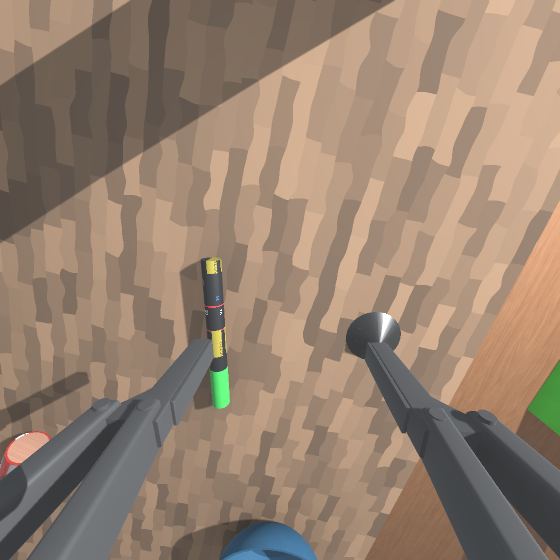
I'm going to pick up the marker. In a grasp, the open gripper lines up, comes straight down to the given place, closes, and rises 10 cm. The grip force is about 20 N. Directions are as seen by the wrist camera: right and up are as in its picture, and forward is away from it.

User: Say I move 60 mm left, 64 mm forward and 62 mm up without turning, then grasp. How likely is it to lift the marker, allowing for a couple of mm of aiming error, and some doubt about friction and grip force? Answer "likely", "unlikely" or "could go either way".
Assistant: unlikely

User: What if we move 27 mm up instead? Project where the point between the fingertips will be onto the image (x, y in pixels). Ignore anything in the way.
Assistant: [288, 299]

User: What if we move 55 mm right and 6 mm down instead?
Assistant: [393, 360]

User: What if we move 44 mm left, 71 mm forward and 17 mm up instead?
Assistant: [232, 303]

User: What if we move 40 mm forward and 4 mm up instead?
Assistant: [286, 326]

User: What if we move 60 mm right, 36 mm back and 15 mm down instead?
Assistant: [453, 420]

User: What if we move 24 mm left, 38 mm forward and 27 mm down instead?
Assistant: [252, 372]

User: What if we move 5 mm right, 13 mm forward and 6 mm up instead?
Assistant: [296, 332]

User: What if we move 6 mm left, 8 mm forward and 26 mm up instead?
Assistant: [277, 299]
